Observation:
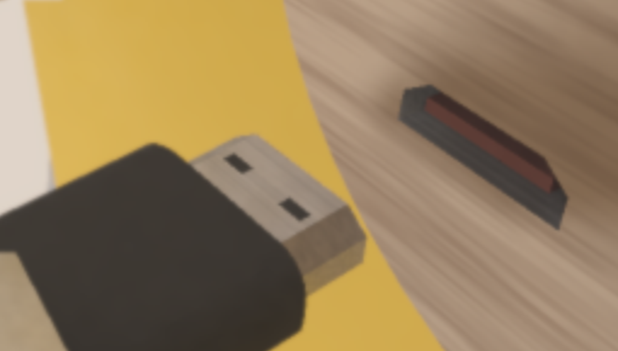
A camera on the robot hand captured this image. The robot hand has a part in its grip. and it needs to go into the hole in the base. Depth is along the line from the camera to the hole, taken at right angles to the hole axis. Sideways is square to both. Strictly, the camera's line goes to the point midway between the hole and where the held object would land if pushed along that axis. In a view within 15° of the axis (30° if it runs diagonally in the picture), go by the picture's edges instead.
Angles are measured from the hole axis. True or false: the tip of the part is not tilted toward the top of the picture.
False

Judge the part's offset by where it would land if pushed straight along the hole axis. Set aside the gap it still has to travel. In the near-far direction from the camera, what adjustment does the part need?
Move it nearer the camera.

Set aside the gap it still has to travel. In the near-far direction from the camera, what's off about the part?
It's too far from the camera.

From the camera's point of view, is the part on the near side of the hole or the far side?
The far side.
